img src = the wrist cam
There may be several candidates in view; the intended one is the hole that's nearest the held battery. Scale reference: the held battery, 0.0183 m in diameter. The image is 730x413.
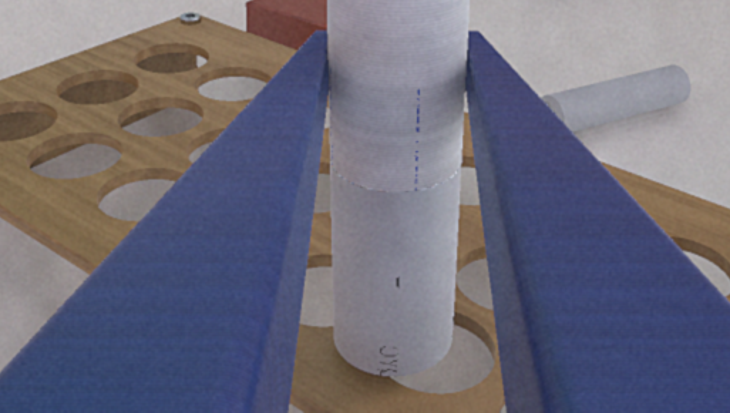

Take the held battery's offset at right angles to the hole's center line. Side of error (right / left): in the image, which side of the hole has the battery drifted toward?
Left

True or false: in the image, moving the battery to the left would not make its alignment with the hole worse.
False

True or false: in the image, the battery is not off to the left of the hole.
False

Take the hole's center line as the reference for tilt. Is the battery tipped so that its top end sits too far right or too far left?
left
